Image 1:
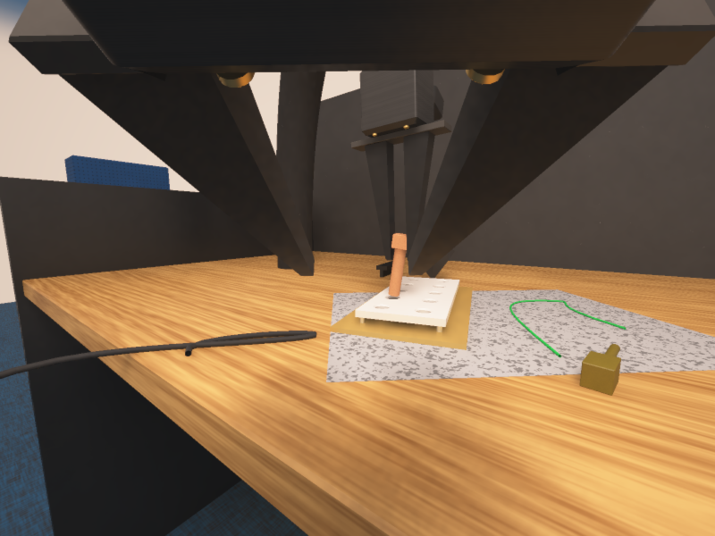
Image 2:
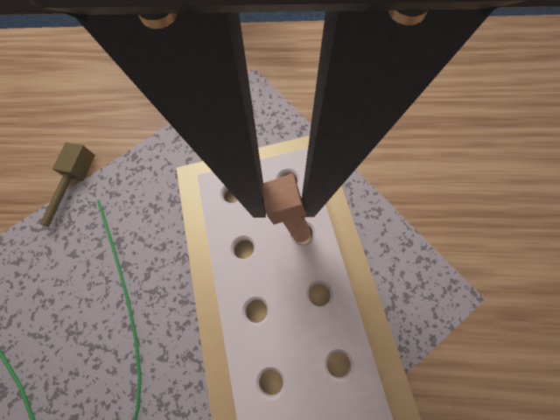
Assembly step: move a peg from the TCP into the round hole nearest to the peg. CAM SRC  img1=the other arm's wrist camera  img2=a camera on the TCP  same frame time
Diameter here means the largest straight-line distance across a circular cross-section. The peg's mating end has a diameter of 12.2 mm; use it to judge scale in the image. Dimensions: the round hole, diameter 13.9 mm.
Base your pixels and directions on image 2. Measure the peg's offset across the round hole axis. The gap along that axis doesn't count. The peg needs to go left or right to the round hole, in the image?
Right
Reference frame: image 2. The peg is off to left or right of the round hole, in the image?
Left
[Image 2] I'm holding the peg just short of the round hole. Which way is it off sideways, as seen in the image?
Left.
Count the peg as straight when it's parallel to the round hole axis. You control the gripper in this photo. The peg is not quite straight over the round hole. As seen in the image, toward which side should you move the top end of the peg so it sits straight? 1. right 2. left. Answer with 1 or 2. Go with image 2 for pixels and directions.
1
